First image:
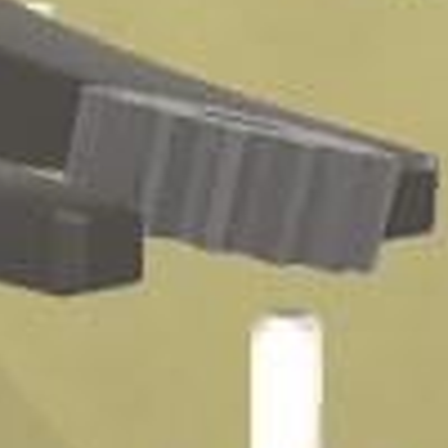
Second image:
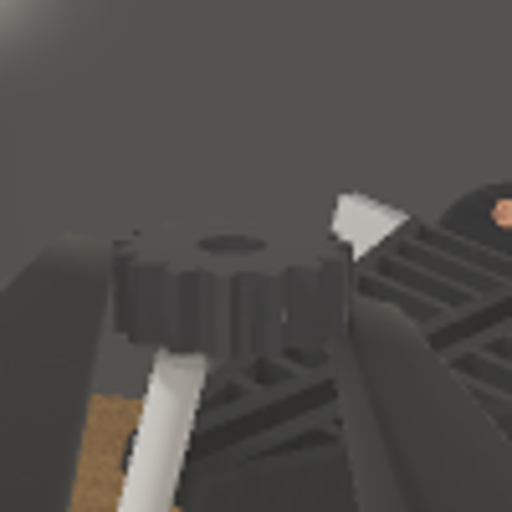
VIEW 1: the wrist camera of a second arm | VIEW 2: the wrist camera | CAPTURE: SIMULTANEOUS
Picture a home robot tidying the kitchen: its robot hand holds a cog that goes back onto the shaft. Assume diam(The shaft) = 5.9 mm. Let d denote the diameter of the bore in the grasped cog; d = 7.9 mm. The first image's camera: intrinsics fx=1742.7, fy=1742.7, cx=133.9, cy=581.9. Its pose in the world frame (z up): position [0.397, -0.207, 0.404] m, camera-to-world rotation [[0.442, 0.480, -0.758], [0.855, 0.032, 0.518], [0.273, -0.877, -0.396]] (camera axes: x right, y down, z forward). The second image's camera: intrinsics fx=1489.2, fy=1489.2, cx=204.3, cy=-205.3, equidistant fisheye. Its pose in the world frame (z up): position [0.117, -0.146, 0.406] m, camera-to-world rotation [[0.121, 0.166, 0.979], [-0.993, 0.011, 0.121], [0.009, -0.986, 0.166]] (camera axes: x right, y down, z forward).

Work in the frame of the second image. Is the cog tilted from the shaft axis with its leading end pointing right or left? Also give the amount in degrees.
12.8° right
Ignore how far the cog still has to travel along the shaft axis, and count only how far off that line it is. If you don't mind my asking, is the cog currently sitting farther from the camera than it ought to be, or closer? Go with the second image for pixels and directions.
closer
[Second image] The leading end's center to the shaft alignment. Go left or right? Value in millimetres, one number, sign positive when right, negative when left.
-4.3
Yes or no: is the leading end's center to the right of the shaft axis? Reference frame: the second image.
yes
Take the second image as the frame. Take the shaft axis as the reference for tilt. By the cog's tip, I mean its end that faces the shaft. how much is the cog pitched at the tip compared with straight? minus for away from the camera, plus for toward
+3.6°
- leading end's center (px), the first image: (217, 232)
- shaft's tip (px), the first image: (287, 312)
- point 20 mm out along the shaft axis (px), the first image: (292, 57)
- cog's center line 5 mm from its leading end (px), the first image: (231, 170)
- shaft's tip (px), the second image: (184, 351)
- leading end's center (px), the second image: (231, 322)
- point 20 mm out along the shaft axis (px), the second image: (224, 189)
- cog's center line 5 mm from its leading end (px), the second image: (231, 279)
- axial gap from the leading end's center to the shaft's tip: 6.3 mm
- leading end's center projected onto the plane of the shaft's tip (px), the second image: (218, 373)
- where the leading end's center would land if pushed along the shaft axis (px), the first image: (217, 309)
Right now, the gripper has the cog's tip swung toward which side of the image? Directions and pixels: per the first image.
Left
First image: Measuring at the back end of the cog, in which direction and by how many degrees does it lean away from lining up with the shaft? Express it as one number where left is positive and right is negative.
-12.6°
